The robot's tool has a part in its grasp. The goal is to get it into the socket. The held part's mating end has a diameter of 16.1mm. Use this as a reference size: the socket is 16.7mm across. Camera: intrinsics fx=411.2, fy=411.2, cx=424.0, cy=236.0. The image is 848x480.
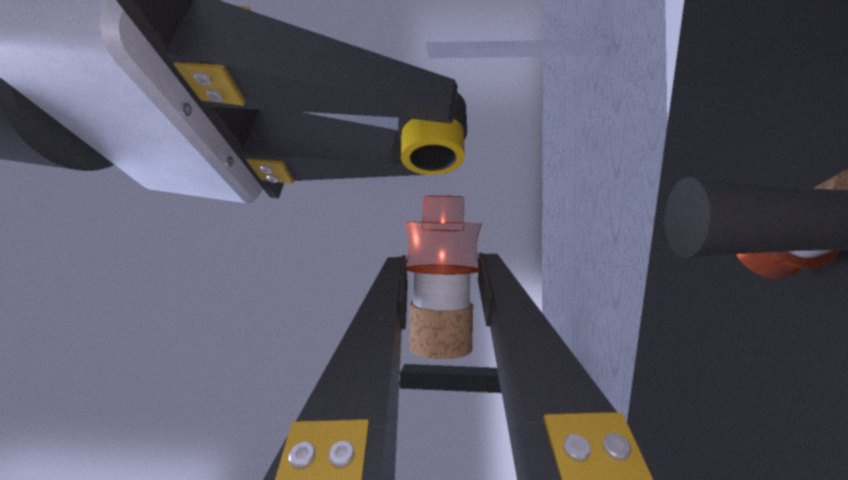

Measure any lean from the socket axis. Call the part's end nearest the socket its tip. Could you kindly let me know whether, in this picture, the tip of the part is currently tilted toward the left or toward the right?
The tip is tilted toward the right.

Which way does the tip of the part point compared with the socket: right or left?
Right

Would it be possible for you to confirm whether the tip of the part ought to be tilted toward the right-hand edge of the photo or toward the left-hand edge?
It ought to be tilted toward the left-hand edge.

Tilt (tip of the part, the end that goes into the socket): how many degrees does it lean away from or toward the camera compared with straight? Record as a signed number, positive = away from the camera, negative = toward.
-26°

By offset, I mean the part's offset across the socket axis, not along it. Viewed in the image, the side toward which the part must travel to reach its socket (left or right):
Left

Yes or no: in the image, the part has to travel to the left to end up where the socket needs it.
Yes

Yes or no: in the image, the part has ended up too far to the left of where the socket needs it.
No

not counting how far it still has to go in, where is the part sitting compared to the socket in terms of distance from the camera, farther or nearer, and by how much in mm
farther, 5 mm
